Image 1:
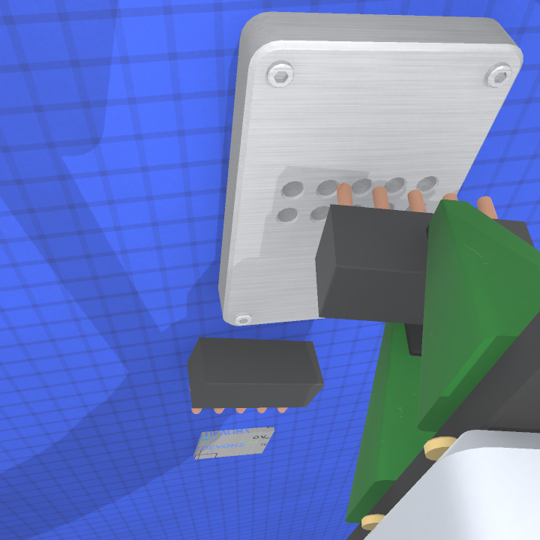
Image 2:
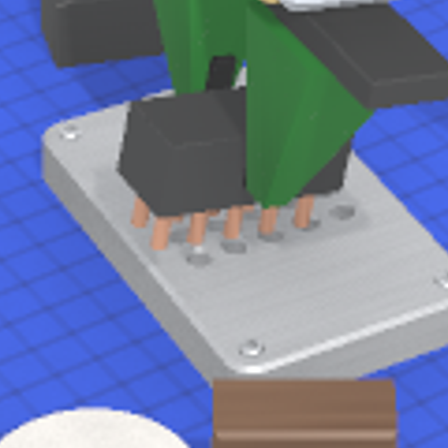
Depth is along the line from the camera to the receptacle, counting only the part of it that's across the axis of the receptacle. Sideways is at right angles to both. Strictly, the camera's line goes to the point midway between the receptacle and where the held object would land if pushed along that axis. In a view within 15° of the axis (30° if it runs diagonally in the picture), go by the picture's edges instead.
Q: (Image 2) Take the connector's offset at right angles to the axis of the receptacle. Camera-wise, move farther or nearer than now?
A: Farther

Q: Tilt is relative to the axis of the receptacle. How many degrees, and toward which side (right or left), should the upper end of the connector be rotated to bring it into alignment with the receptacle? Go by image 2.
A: 9.0° to the left

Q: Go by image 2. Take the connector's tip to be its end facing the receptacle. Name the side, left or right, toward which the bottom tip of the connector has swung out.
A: left

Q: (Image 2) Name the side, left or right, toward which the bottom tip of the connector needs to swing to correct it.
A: right

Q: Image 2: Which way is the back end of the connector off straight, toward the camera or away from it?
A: Away from the camera, by 5.8°.

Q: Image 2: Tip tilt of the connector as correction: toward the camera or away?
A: As correction, the tip should be tilted 5.8° away from the camera.

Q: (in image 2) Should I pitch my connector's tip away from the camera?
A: Yes.

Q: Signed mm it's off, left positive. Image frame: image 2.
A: 8 mm

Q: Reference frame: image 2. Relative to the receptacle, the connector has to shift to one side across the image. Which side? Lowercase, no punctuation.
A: right
